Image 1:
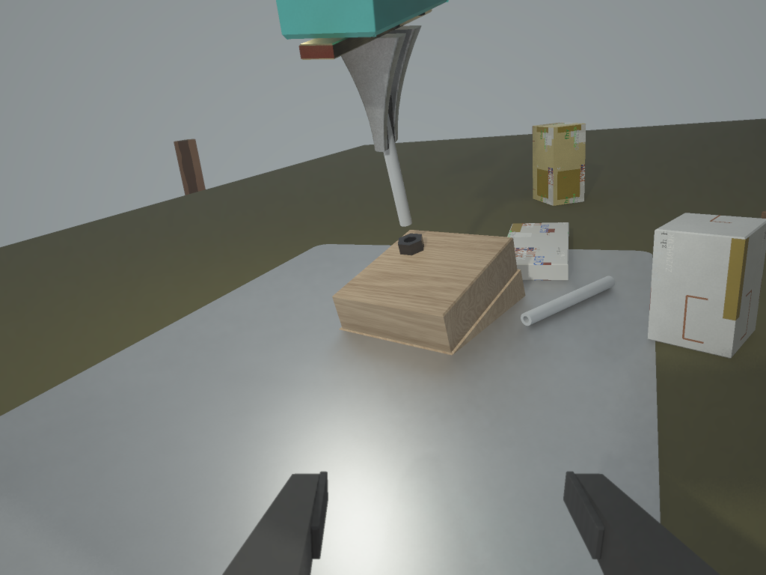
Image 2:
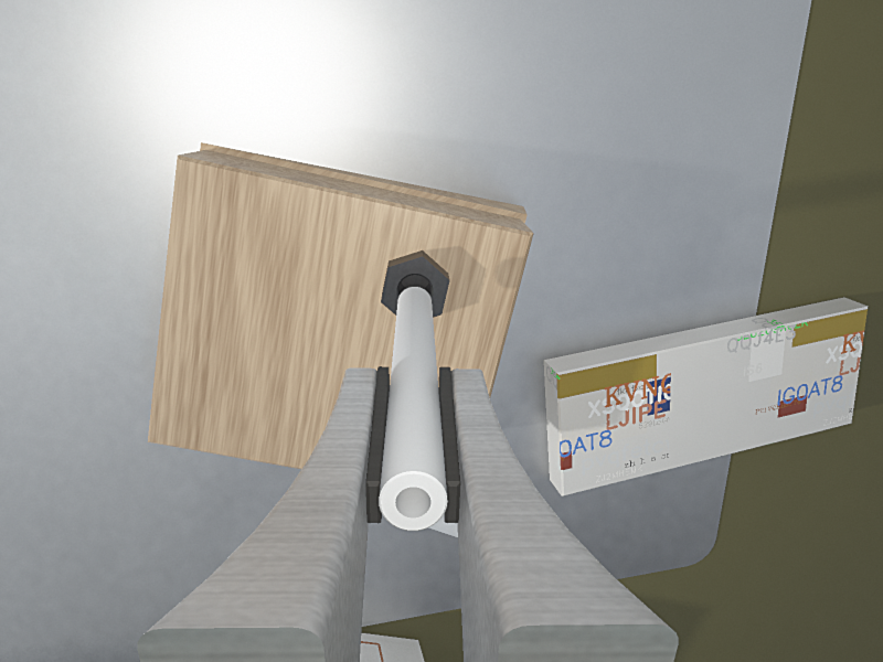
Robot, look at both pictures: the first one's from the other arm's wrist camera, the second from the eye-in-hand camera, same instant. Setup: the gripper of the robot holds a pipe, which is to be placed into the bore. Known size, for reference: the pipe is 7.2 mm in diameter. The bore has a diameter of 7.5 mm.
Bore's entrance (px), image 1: [409, 239]
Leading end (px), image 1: [406, 223]
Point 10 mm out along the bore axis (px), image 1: [406, 224]
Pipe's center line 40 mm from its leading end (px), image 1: [391, 158]
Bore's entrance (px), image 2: [415, 291]
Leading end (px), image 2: [414, 303]
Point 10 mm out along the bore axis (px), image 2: [415, 303]
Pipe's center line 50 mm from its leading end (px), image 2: [414, 398]
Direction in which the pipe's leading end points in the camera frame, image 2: [-0.03, -0.31, 0.95]
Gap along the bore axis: 10.2 mm
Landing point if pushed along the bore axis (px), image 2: [414, 291]
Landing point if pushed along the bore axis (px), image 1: [409, 239]

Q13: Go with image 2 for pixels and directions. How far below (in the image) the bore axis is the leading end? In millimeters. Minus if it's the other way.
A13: -0.1

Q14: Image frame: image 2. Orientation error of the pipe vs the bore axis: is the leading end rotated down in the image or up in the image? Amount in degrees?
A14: Up, 0.2°

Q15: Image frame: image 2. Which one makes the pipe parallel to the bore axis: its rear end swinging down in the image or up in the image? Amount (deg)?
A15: Up, 0.2°
